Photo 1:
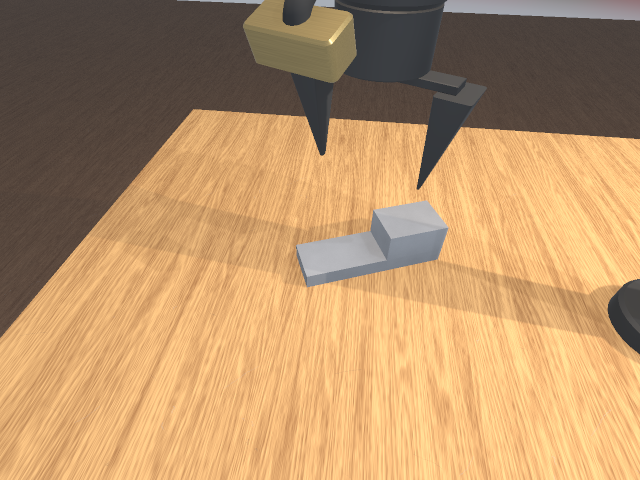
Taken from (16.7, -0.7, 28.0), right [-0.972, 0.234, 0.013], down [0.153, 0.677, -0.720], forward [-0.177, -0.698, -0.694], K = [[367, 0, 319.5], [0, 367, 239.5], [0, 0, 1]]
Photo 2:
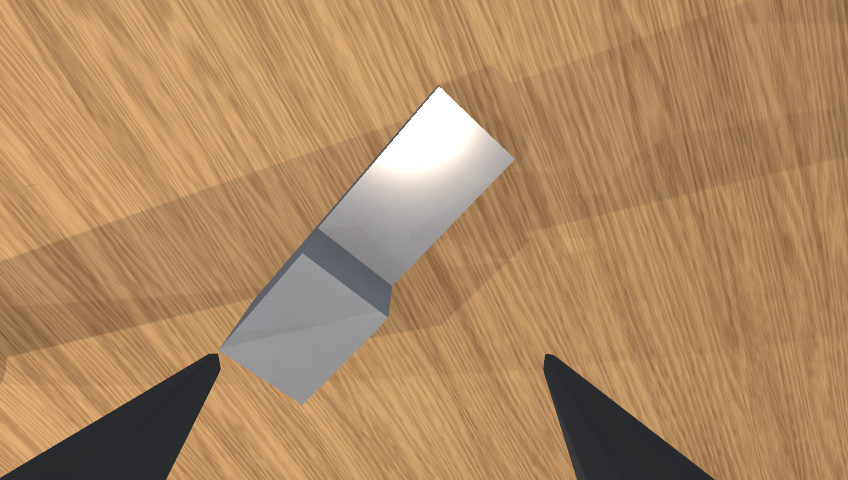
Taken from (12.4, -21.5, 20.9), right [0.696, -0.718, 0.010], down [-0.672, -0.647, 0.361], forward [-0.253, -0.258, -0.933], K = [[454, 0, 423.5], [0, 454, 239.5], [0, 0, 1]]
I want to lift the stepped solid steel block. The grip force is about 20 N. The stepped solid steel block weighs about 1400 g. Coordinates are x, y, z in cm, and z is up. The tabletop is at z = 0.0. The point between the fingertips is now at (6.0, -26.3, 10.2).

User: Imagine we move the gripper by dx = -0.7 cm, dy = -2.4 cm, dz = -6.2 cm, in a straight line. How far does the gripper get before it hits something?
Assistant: About 6.1 cm

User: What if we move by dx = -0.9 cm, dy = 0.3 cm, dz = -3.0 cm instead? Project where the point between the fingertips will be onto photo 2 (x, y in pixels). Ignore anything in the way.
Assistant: (365, 319)

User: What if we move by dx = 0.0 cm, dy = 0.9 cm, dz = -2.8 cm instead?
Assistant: (368, 295)
